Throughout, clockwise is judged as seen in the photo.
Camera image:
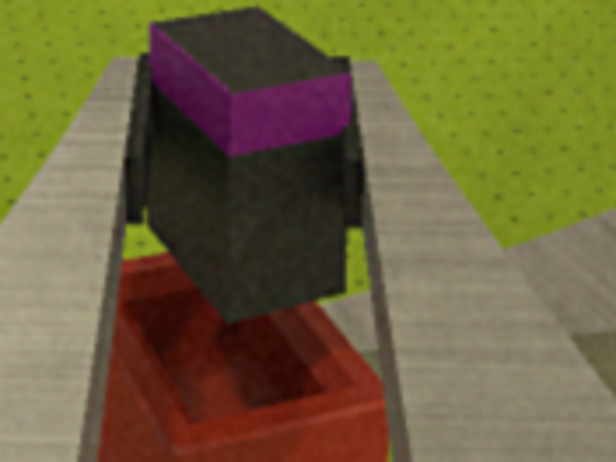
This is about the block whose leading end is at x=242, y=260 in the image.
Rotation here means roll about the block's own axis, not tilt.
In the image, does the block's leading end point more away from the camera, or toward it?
away

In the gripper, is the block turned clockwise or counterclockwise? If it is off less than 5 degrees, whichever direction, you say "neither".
counterclockwise
